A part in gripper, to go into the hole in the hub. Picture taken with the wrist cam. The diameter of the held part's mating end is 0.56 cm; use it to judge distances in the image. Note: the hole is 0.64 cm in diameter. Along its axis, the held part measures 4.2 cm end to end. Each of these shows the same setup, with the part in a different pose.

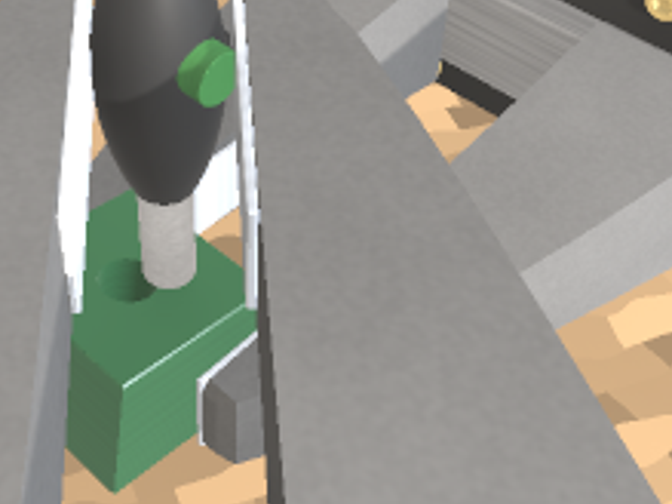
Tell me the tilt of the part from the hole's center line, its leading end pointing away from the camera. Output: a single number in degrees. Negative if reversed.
8

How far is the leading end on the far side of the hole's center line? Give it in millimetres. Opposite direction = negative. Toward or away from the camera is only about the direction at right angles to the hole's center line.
0.4
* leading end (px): (169, 268)
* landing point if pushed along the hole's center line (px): (168, 281)

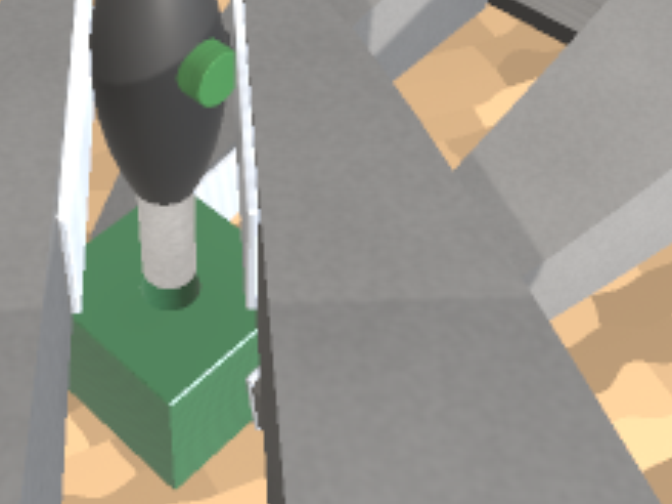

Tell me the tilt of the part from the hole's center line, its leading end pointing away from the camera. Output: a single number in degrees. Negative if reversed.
0

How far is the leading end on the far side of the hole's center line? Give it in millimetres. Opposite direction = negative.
0.0
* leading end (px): (169, 268)
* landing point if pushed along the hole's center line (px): (170, 286)

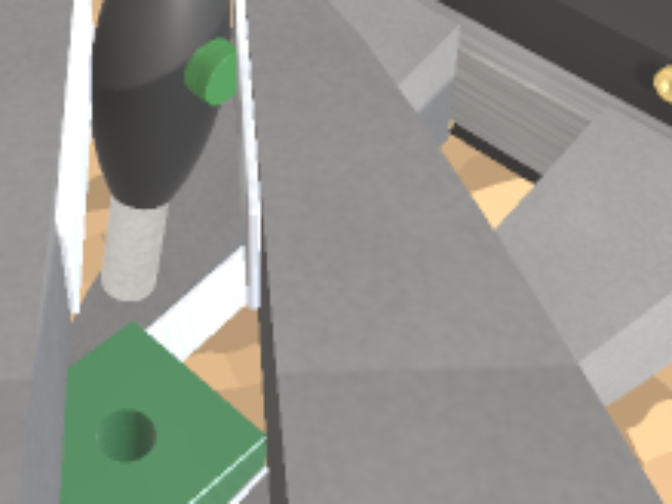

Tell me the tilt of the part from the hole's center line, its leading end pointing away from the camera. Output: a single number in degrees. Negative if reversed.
-1

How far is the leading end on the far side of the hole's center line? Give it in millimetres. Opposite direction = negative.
7.6
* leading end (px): (128, 281)
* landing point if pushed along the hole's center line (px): (129, 375)

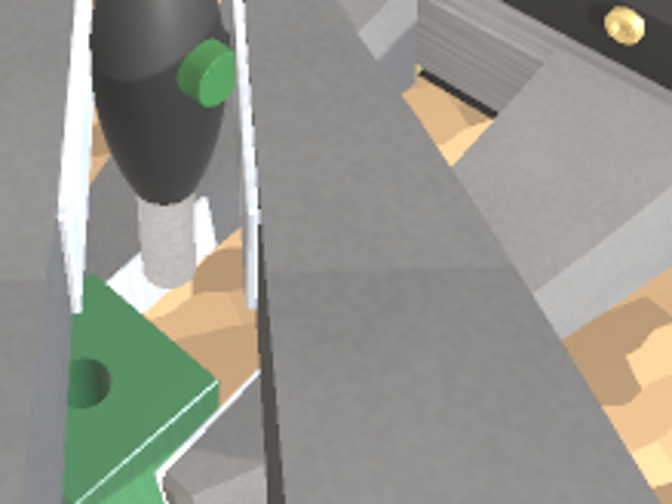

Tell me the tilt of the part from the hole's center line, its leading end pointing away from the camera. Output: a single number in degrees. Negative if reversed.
0

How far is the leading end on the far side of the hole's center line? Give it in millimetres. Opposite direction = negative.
2.7
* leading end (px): (169, 268)
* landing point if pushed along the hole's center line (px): (173, 351)

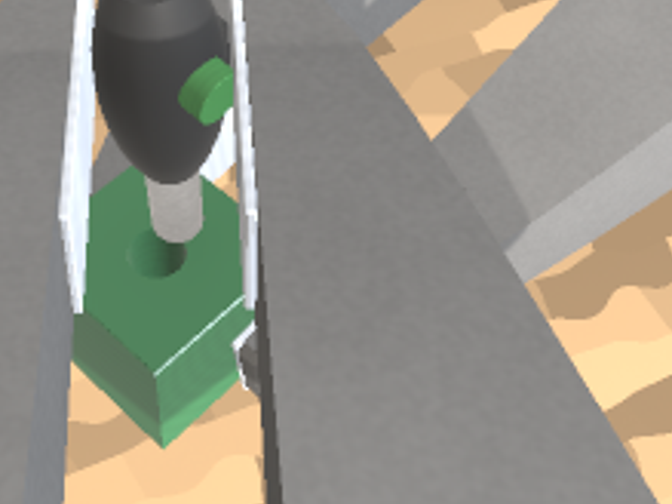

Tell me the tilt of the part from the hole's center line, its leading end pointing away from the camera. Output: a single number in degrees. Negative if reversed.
8

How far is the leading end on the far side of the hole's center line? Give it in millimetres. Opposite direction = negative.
3.6
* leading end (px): (177, 220)
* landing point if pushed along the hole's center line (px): (177, 223)
